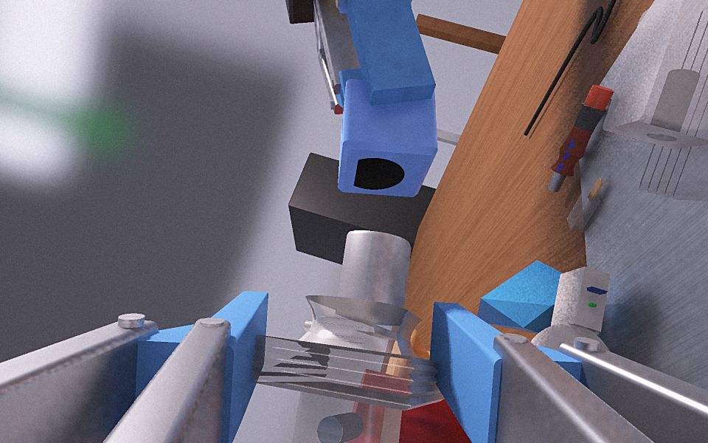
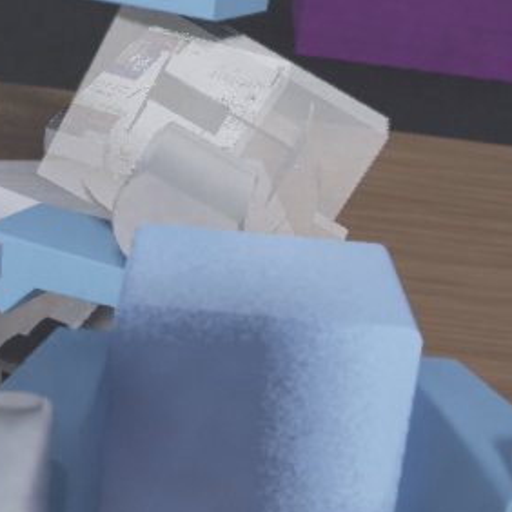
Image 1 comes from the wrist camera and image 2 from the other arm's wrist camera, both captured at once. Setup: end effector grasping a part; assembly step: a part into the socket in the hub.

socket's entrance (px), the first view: [373, 174]
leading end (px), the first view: [376, 240]
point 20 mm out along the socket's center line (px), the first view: [372, 225]
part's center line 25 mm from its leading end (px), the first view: [365, 323]
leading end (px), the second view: [175, 226]
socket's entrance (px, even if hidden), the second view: [254, 312]
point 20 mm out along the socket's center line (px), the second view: [251, 258]
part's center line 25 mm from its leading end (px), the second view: [200, 170]
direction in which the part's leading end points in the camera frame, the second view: [-0.11, 0.38, -0.92]
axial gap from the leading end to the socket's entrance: 30.9 mm
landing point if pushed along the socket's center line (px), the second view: [165, 302]
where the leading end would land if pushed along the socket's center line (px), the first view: [377, 156]
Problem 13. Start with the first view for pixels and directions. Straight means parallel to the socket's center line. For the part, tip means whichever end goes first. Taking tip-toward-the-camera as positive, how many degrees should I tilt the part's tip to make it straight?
-7 degrees
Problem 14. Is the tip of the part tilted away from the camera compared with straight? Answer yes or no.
no
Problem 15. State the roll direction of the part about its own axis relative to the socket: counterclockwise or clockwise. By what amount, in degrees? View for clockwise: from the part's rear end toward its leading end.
23° counterclockwise
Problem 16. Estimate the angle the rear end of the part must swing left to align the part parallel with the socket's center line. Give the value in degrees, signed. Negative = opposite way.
-6
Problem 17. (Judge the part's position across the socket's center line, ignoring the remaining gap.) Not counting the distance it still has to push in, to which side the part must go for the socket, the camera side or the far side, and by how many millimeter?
To the far side, 12.3 mm.
